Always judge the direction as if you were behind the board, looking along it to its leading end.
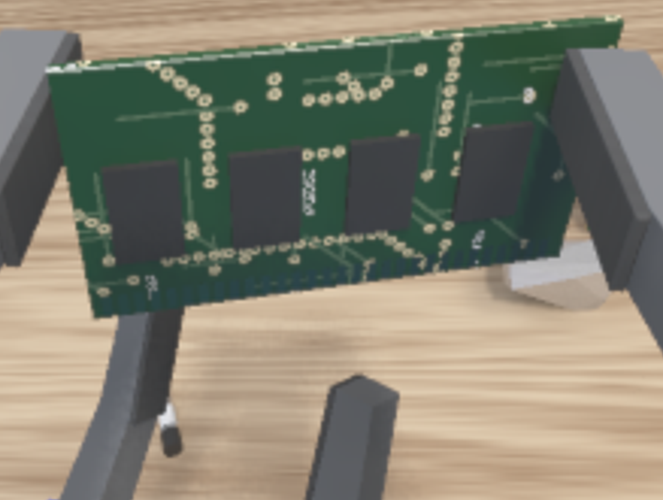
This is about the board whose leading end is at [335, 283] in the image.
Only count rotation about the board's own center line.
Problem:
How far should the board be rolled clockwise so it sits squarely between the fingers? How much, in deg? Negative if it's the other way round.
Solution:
+14
